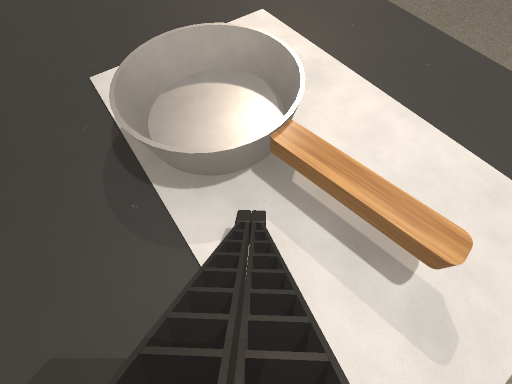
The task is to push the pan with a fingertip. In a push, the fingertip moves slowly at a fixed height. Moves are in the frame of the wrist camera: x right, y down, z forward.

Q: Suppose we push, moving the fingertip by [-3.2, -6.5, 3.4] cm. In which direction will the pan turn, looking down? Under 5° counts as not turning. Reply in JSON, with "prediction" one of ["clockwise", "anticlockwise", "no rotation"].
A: {"prediction": "clockwise"}

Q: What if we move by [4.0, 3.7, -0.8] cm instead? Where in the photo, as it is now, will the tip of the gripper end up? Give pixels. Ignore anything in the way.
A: [320, 286]

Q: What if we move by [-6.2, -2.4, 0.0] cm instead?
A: [150, 182]

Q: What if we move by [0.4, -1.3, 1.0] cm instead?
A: [258, 198]
